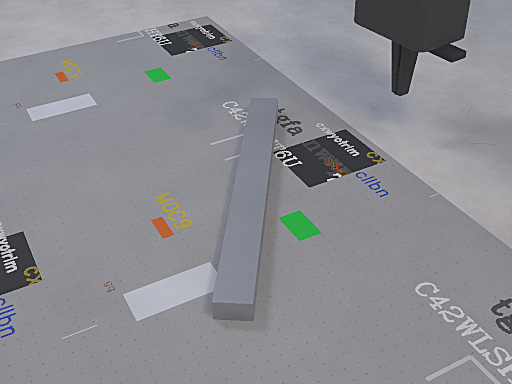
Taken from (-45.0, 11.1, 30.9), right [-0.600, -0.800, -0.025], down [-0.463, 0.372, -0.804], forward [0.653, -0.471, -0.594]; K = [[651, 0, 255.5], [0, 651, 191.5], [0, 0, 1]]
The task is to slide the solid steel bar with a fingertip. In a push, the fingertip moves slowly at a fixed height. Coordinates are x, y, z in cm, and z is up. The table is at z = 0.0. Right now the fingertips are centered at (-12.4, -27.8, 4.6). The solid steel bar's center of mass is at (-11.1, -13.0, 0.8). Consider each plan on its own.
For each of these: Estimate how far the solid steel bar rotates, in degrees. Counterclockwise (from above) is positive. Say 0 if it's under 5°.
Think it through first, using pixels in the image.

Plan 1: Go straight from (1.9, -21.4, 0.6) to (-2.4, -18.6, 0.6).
Center of mass: (251, 187)
Path: (241, 95) to (244, 122)
The line of the push goes through the center of mass.
That leaves almost no lever to turn it.
Answer: 0

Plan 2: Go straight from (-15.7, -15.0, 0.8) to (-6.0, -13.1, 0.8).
Center of mass: (251, 187)
Path: (309, 204) to (216, 158)
Looking along the push, its line passes 1.1 cm right of the center of mass.
Pushing on the right turns it counterclockwise.
Answer: 16

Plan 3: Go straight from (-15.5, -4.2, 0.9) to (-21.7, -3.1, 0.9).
Center of mass: (251, 187)
Path: (186, 263) to (224, 325)
Looking along the push, its line passes 7.8 cm right of the center of mass.
The fingertip meets that side 59° from head-on, so it slides along it, and the force ends up near the center of mass.
Answer: 0

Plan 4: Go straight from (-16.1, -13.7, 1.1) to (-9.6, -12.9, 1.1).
Center of mass: (251, 187)
Path: (299, 210) to (239, 175)
Looking along the push, its line passes 0.1 cm right of the center of mass.
That leaves almost no lever to turn it.
Answer: 0

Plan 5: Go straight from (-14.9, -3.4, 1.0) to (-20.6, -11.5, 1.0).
Center of mass: (251, 187)
Path: (171, 263) to (316, 256)
Looking along the push, its line passes 8.6 cm right of the center of mass.
Pushing on the right turns it counterclockwise.
Answer: 25
